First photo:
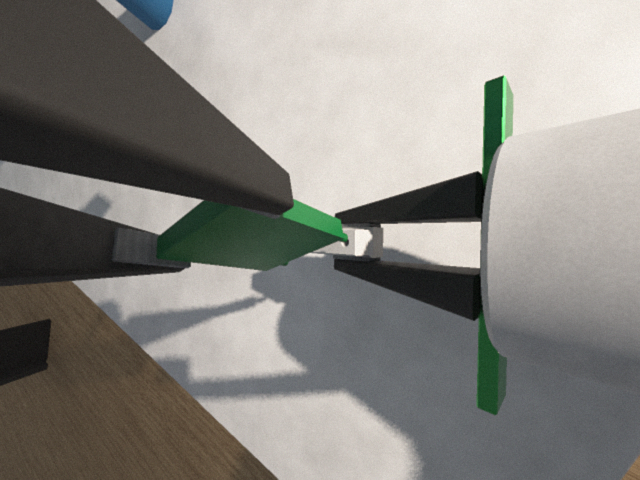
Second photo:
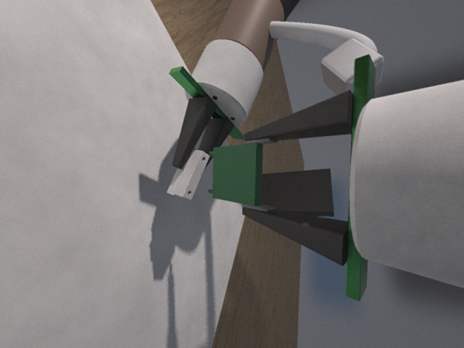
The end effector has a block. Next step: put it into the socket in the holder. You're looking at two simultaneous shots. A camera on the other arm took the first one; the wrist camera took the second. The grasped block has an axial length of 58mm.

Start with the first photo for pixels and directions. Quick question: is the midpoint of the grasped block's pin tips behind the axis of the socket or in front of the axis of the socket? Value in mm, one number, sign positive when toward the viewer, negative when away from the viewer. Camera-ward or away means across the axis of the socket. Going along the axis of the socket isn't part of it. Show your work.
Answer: The first photo: leading end at (313,251), socket at (317,241)
The second photo: leading end at (209,172), socket at (196,175)
Let g be the gap along the axis, d the offset away from the first photo's camera, and s the offset downward in the first photo
s ≈ 4.8 mm
In the first photo it looks 2.0 mm out along the axis: 0.69 g + 0.73 d - 0.02 s = 2.0
In the second photo it looks -5.9 mm across the axis (down is positive): 0.99 d + 0.12 s = -5.9
Solving: g = 10.0 mm, d = -6.5 mm
Final answer: 6.5
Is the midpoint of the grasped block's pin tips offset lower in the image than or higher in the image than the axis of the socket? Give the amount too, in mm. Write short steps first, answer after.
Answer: Leading end at (313,251), socket at (317,241)
Gap along the axis ≈ 10.0 mm
Pushed straight in, it lands at (327,250)
Its miss has a component of 9.5 px toward the bottom of the picture
Scale that way ≈ 1.98 px/mm
Offset = 9.5 / 1.98 = 4.8 mm
Final answer: lower, 4.8 mm
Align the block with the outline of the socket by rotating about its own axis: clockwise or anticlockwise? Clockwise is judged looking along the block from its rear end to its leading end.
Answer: clockwise
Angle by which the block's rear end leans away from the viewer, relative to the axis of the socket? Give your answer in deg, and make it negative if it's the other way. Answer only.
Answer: -5
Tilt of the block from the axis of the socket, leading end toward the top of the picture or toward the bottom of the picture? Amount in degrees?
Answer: down, 10°
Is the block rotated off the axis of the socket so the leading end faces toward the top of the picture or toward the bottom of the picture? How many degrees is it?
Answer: down, 10°
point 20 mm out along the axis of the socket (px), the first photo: (287,241)
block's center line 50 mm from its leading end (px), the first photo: (214,227)
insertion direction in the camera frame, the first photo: [0.69, 0.00, 0.72]
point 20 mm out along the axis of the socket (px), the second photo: (211,179)
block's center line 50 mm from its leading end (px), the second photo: (250,174)
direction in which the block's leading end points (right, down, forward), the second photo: [-0.70, -0.03, 0.72]
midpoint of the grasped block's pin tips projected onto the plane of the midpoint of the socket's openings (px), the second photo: (202,170)
